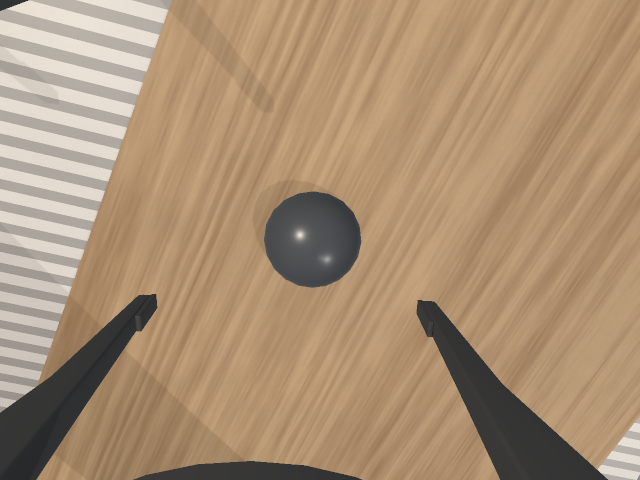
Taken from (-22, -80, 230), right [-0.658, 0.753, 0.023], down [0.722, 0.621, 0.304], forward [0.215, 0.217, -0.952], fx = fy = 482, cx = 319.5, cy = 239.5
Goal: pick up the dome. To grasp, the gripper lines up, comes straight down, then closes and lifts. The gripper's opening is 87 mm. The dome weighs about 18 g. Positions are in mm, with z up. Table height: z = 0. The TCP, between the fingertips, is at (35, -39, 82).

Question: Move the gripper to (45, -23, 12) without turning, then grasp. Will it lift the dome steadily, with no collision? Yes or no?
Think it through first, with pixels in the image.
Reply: Open fingertips: (216, 273) and (394, 277)
Their height above the table: 12 mm
Way in: clear.
The fingers overlap it by 9 mm from their tips.
They meet a corner or a slope.
That's too steep for friction to hold.
Answer: No
